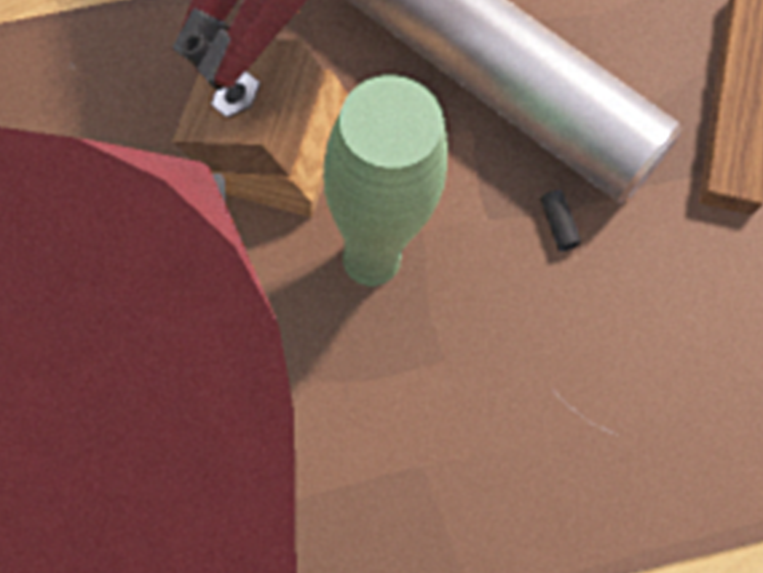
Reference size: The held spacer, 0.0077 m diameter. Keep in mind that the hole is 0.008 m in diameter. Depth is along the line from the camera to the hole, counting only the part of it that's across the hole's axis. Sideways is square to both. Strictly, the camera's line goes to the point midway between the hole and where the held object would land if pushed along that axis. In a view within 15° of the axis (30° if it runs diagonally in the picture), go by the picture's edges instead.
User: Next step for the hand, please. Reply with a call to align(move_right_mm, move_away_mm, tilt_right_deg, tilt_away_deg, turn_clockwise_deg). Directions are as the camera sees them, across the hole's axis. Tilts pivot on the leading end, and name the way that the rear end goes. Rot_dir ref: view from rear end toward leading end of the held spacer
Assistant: align(0.1, 0.0, 0, 0, 0)
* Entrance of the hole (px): [235, 93]
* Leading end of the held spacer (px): [223, 79]
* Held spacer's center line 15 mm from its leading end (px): [197, 50]
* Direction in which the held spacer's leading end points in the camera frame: [0.42, 0.46, 0.78]
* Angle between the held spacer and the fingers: 69 degrees
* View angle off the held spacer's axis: 47 degrees
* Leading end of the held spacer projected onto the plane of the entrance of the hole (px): [234, 93]
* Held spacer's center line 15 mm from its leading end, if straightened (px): [197, 50]
